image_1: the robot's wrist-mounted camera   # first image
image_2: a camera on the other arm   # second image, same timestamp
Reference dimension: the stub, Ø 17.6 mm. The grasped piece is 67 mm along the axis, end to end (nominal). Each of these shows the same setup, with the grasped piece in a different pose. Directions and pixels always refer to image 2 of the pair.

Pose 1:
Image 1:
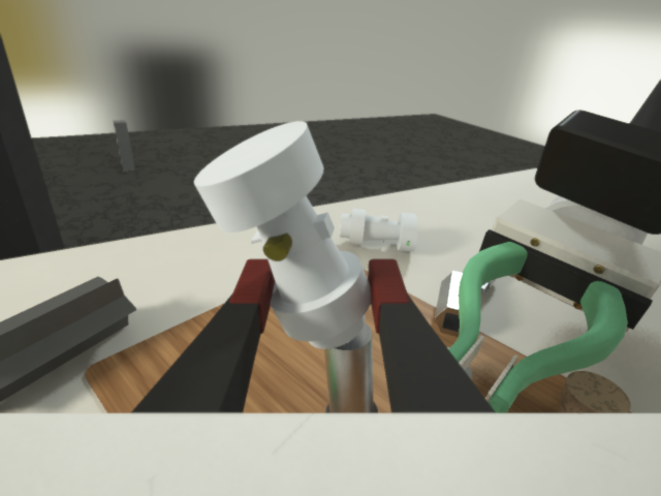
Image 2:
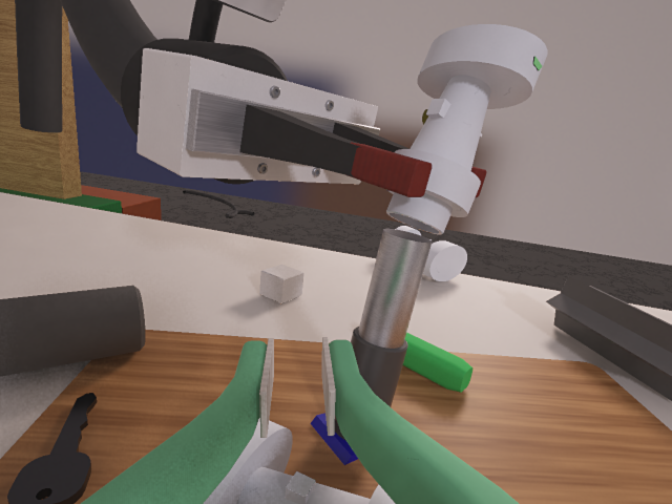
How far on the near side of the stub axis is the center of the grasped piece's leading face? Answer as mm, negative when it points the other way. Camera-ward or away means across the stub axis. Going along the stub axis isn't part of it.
-3.8
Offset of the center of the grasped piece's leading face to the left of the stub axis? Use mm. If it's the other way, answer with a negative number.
-1.1
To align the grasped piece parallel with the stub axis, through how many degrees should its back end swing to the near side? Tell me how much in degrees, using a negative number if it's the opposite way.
15

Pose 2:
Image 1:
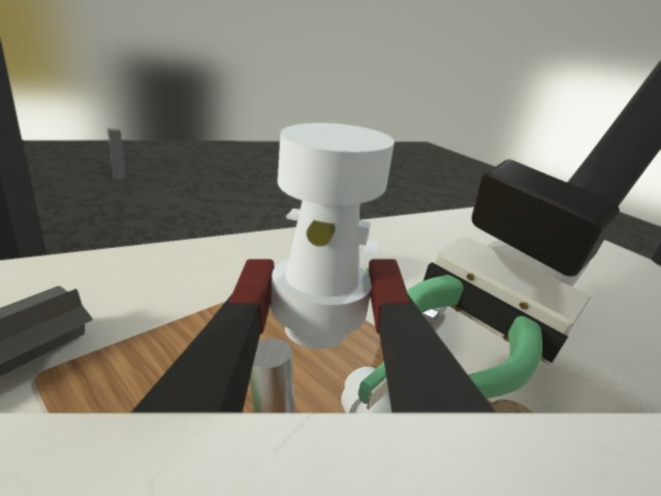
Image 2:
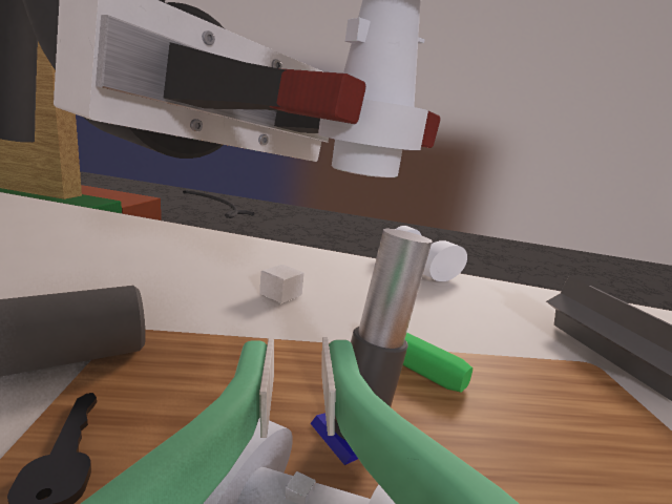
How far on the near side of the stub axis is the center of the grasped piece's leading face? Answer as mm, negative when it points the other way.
9.9
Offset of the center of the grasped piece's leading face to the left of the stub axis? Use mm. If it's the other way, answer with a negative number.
19.4
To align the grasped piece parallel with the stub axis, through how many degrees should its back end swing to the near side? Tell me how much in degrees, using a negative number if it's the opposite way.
-5

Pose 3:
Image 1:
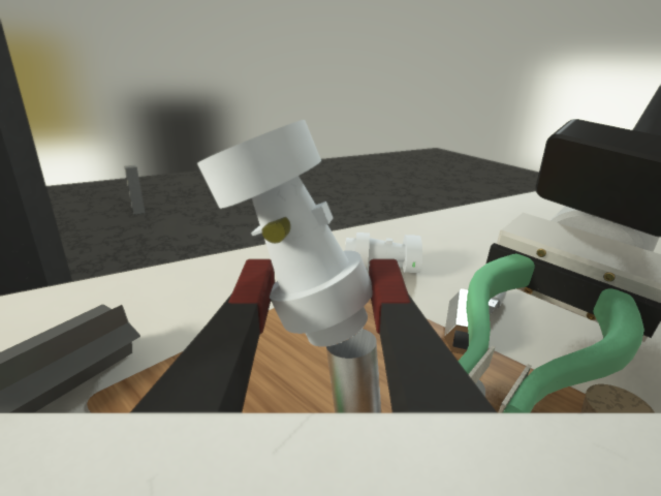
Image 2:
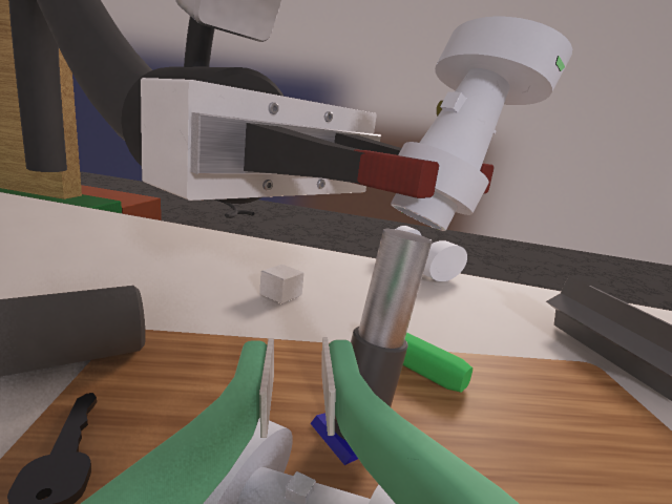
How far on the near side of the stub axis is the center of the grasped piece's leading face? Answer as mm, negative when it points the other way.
-3.4
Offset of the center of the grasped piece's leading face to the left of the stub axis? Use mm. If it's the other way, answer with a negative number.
-1.8
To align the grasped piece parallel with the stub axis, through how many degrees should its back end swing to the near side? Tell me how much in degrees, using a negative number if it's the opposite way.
12
